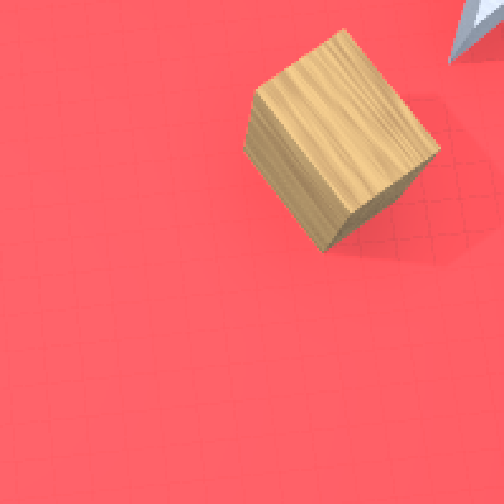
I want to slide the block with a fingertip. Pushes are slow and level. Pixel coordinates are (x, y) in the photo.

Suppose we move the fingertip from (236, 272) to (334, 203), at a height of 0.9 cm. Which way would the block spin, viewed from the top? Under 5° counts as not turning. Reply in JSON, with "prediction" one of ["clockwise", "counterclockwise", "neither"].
{"prediction": "counterclockwise"}
